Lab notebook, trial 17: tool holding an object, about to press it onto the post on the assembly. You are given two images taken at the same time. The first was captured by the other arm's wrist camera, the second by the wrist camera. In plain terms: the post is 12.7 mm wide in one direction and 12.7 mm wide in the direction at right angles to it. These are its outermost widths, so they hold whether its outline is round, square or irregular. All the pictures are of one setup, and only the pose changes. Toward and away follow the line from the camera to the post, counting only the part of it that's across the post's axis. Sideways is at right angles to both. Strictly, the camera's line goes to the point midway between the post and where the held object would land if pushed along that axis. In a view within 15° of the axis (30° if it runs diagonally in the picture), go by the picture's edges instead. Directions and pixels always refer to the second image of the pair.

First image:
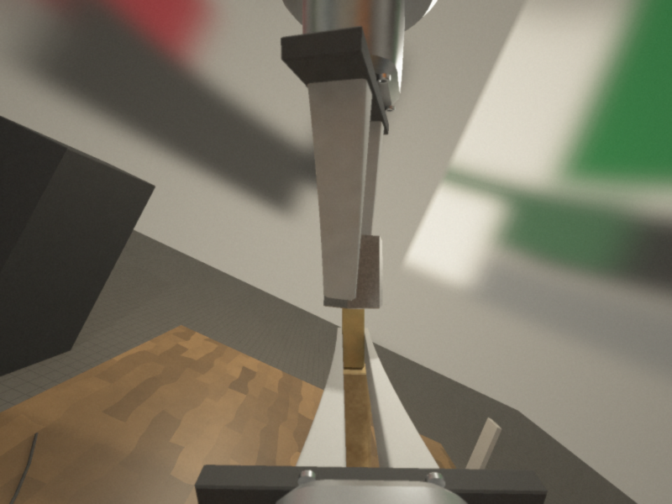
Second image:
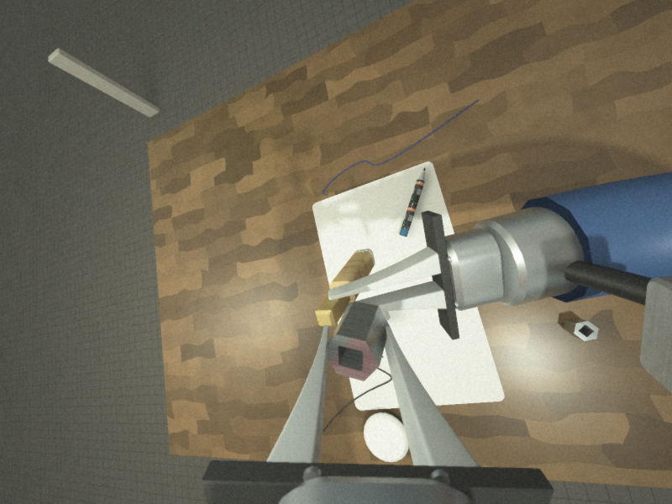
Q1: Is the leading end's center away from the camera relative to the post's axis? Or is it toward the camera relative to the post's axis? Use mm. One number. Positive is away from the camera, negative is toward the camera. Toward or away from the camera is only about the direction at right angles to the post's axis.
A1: -16.5

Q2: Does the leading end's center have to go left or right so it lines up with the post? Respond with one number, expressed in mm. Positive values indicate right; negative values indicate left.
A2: -23.4

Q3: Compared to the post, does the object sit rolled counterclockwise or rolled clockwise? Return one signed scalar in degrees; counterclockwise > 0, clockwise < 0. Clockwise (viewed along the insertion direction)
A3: -15

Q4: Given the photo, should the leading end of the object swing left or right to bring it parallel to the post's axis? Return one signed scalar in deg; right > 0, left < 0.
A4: 0
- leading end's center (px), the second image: x=365, y=321
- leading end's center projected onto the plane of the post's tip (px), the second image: x=365, y=320
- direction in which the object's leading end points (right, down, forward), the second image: [0.34, -0.35, 0.87]

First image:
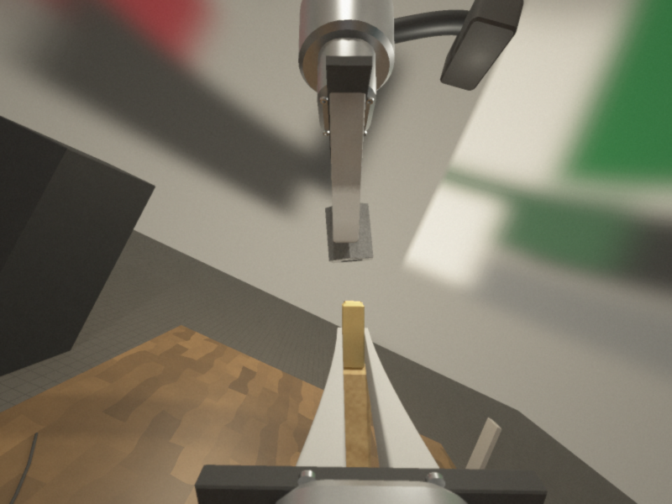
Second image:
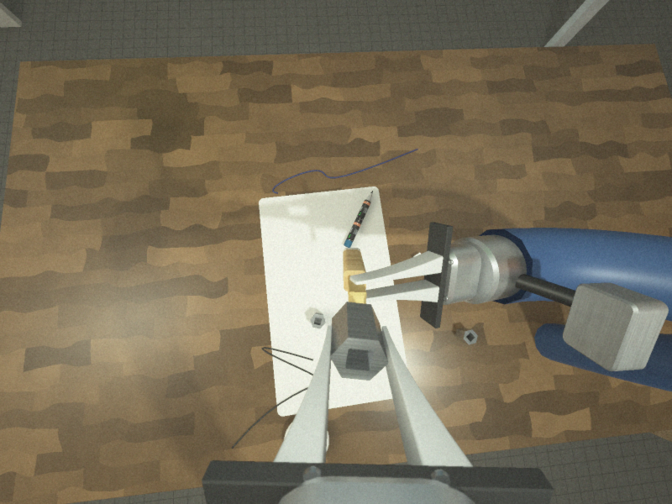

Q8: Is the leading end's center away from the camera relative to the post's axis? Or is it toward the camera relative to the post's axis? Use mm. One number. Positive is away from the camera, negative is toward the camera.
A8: 0.3

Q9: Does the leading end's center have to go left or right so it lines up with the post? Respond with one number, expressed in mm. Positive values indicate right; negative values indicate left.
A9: 2.7

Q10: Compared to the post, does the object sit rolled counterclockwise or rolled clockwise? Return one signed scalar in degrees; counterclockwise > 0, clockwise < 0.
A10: -7
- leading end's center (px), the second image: x=355, y=320
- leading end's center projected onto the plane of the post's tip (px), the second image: x=354, y=302
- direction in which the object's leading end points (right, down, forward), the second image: [0.02, -0.36, 0.93]
